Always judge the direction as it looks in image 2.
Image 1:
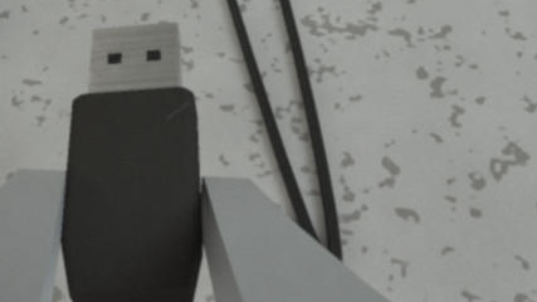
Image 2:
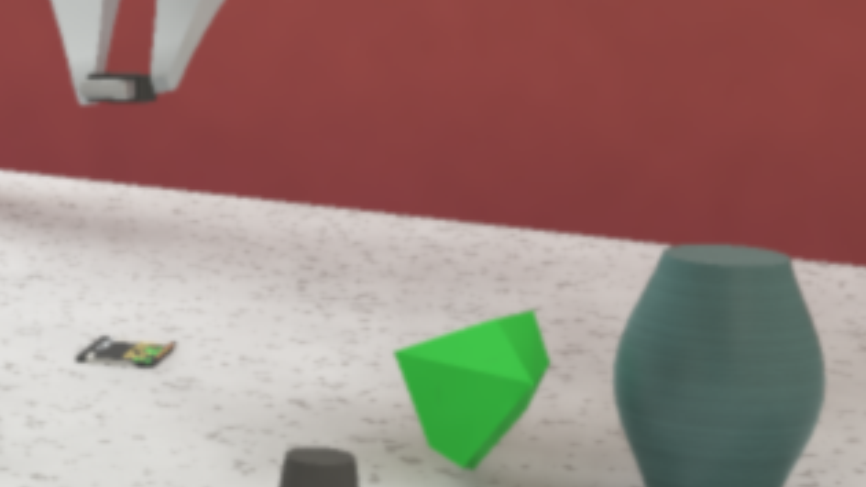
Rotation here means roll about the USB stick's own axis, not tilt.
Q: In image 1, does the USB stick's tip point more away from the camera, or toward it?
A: Away

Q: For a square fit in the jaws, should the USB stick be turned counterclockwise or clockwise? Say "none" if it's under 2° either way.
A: Counterclockwise
